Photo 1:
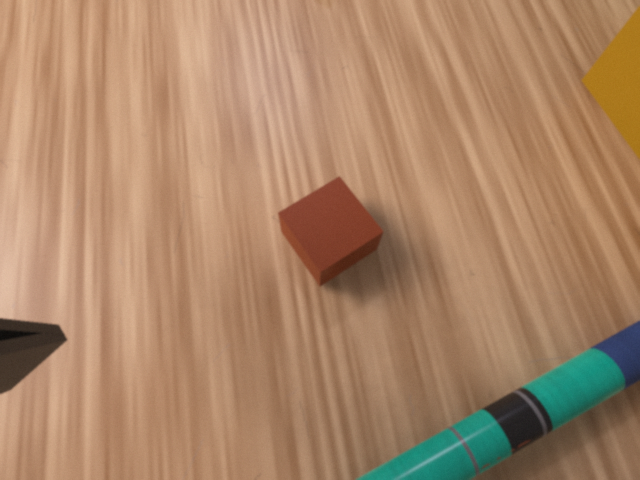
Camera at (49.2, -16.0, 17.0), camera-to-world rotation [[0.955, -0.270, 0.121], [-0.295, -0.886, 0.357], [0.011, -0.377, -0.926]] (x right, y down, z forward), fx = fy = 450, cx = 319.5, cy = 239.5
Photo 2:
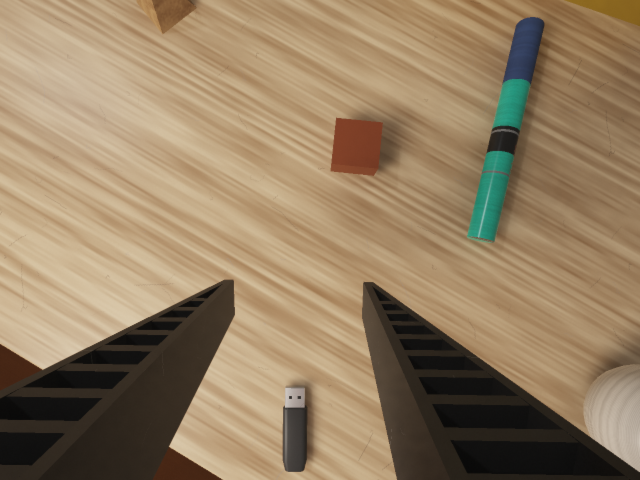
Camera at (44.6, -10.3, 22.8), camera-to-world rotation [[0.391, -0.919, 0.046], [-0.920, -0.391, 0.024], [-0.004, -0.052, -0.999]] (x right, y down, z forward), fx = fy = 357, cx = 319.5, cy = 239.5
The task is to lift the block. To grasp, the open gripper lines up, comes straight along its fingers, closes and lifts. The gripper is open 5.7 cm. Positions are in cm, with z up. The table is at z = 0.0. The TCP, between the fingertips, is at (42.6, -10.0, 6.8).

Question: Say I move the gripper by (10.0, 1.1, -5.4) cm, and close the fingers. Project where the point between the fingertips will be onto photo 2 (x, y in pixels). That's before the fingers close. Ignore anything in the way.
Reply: (352, 129)

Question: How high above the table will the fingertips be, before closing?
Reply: 1.4 cm

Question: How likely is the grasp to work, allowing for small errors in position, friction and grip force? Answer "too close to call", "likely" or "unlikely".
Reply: likely
